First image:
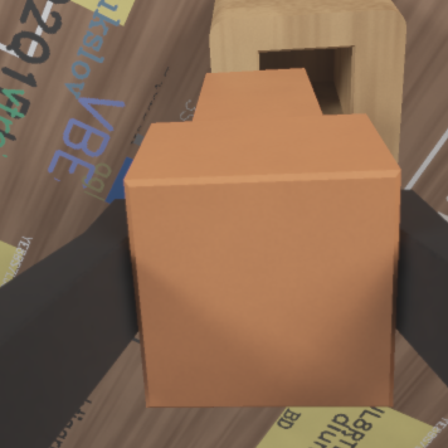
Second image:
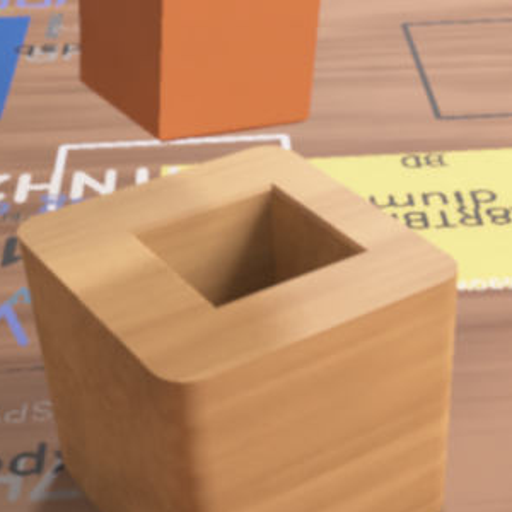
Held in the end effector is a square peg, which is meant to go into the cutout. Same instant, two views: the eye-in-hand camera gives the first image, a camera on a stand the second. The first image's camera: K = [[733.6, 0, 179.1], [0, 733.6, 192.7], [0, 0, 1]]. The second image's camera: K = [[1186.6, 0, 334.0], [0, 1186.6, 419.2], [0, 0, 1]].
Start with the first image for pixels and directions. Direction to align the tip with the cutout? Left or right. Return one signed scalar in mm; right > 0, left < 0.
19

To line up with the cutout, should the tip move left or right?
Right

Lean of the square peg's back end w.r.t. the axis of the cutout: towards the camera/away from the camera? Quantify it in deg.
8° towards

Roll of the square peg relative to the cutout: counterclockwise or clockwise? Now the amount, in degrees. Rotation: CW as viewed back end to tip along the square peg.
0°

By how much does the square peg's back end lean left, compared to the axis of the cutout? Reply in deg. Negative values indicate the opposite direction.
-1
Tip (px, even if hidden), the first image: (256, 117)
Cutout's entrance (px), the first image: (305, 94)
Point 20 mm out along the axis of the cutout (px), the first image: (309, 113)
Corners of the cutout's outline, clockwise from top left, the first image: (258, 53), (352, 48), (350, 133), (261, 137)
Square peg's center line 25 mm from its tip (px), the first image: (257, 135)
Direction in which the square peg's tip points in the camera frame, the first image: [0.09, -0.34, 0.94]
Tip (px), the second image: (193, 105)
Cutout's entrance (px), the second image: (245, 240)
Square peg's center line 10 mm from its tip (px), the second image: (195, 57)
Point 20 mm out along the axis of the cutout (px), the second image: (239, 153)
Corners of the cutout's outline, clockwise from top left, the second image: (131, 231), (270, 185), (362, 250), (216, 305)
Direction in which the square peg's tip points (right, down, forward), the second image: [-0.11, 0.82, 0.56]
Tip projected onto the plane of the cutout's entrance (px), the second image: (201, 204)
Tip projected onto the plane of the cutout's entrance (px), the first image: (255, 95)

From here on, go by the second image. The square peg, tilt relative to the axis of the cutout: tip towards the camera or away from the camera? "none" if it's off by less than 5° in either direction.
none

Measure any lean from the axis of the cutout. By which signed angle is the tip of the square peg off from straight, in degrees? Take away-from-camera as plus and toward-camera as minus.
-4°

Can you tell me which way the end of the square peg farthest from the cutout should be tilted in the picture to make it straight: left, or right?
Left

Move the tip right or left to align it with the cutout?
Right

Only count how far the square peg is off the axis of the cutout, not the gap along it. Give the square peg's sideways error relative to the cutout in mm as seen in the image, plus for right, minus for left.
-9 mm
